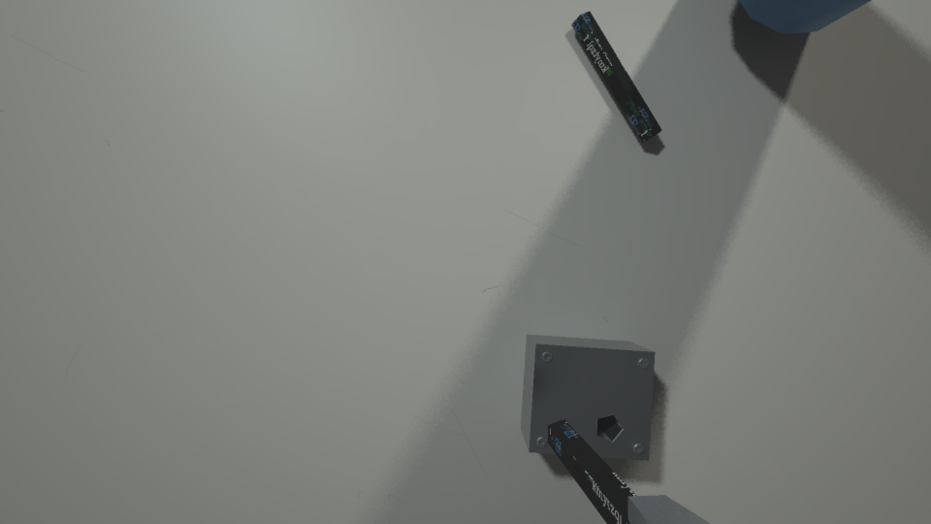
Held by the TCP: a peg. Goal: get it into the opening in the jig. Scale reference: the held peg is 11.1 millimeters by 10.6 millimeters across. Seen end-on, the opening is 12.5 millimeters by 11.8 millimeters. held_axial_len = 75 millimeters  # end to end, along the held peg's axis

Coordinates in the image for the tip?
(559, 433)

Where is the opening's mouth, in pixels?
(608, 428)

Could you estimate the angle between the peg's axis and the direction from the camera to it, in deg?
28

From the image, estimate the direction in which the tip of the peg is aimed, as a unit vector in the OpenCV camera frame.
[-0.11, 0.00, 0.99]

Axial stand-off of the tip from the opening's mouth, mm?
34.9 mm

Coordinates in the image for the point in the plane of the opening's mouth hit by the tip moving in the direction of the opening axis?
(543, 405)

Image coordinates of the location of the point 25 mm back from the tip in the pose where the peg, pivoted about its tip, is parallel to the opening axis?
(575, 461)

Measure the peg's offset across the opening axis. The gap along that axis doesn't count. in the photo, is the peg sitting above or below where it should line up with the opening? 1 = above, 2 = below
1

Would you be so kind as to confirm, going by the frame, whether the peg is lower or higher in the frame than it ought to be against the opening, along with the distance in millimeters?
Higher, 10.6 mm

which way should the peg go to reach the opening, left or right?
right

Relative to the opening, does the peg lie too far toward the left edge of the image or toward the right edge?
It lies too far toward the left edge.

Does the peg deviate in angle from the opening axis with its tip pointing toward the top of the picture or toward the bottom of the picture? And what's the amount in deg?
1° up

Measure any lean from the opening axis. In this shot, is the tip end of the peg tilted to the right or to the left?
It's tilted to the left.

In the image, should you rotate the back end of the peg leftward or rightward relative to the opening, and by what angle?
Leftward, 7°

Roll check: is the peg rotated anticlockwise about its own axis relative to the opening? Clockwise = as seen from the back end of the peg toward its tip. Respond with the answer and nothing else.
Yes
